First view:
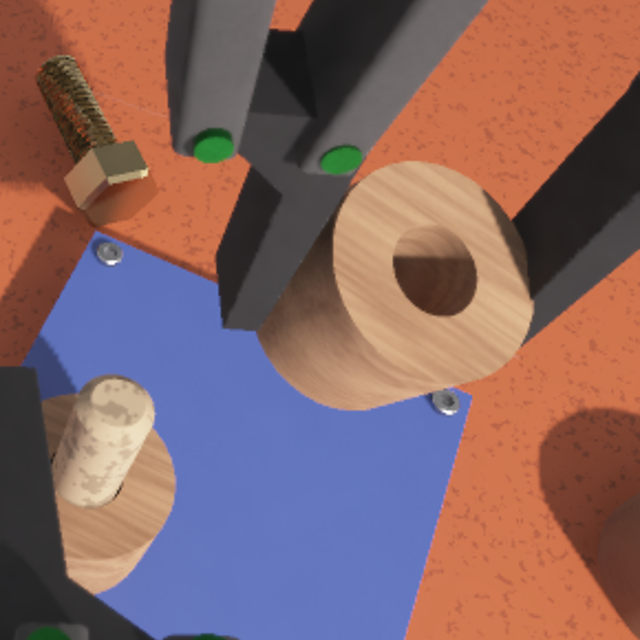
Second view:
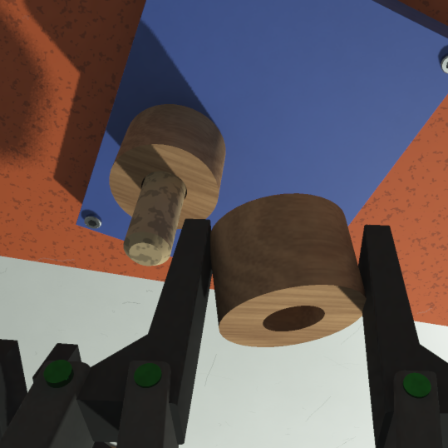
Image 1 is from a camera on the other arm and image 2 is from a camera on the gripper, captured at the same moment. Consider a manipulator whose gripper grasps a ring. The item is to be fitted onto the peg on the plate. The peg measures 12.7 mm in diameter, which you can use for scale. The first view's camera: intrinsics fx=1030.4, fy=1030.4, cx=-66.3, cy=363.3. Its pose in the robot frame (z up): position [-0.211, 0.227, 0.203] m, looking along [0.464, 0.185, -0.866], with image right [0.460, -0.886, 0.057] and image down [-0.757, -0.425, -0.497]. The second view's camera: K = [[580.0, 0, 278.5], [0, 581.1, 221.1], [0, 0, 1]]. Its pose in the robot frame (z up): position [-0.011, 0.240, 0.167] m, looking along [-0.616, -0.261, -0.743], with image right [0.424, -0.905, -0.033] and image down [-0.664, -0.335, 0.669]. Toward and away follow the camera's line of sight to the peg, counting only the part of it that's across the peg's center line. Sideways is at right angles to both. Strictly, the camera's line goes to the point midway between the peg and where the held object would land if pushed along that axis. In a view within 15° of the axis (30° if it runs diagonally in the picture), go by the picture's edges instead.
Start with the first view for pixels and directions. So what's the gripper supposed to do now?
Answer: Swing the ring's tail end 18° left and 8° farther from the camera, pivoting on its leading end. Move the ring 0.0220 m left and 0.0316 m closer to the camera. Then push it straight on.
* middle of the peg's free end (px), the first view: (118, 402)
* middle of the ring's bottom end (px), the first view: (340, 311)
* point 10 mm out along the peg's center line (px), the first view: (132, 371)
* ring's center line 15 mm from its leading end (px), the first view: (402, 284)
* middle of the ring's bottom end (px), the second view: (277, 232)
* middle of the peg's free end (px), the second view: (145, 254)
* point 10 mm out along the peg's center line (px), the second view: (137, 282)
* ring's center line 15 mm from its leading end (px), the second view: (288, 290)
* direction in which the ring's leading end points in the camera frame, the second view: [-0.16, -0.84, 0.52]
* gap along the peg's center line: 0.0070 m
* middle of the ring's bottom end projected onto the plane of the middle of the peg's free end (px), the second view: (278, 213)
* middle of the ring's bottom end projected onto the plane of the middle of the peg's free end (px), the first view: (323, 333)

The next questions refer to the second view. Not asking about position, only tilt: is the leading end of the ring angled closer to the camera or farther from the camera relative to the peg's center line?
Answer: closer

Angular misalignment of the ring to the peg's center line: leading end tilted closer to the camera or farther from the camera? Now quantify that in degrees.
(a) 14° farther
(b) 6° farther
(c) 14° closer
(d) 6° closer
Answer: c
